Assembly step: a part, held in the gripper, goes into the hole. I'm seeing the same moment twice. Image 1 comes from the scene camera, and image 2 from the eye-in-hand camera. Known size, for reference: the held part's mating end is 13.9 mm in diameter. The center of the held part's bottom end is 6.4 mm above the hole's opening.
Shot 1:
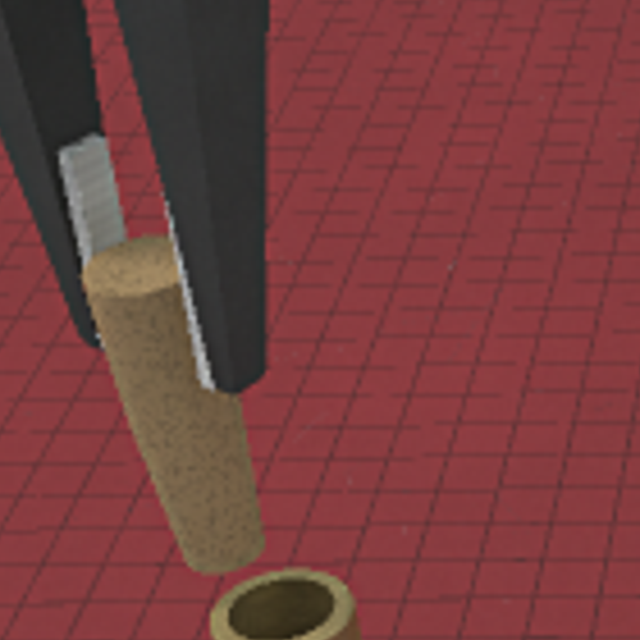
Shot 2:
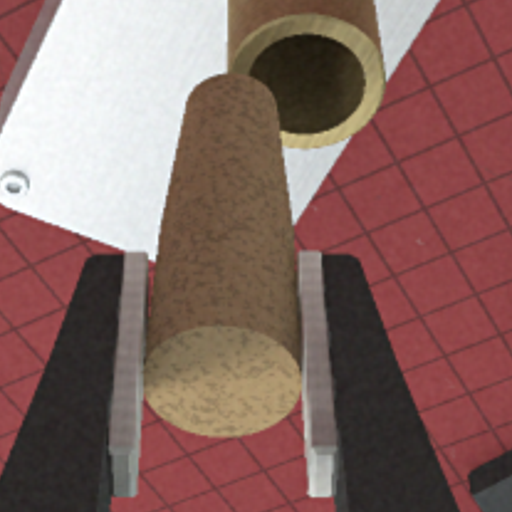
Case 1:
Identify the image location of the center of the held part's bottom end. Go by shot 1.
(225, 549)
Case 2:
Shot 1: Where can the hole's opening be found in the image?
(281, 609)
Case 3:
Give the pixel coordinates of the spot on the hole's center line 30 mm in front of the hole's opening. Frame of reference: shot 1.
(237, 415)
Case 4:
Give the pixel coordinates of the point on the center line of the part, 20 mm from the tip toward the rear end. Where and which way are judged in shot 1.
(188, 422)
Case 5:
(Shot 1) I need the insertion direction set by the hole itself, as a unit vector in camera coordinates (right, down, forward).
[0.05, 0.80, 0.60]
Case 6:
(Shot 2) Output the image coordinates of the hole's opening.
(306, 85)
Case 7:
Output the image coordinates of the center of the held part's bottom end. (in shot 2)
(230, 111)
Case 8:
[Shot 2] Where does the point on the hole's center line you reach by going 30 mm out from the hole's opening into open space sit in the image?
(316, 243)
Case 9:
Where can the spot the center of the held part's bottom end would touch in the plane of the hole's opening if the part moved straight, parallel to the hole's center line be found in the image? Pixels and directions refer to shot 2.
(231, 81)
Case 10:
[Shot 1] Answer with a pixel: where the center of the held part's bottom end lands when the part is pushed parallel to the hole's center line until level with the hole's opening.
(234, 588)
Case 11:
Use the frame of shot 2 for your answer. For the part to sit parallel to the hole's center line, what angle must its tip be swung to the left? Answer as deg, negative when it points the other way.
1
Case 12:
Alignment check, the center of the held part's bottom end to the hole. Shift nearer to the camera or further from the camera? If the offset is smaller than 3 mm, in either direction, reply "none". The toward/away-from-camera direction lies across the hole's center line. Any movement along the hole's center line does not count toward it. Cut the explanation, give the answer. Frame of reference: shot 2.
none
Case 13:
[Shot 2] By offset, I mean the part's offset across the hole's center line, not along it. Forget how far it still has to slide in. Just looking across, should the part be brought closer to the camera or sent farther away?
farther away
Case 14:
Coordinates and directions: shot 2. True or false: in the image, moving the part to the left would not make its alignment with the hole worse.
False
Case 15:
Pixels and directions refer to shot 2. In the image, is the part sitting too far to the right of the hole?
No
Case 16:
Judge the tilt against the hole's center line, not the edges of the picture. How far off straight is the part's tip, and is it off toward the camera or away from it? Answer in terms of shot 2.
2°, toward the camera
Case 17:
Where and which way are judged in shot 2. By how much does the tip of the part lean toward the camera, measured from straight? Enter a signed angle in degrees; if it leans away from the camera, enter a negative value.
2°
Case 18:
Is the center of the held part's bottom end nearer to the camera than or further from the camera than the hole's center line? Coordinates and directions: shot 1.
Further
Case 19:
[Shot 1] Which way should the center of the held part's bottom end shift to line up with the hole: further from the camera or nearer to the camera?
Nearer
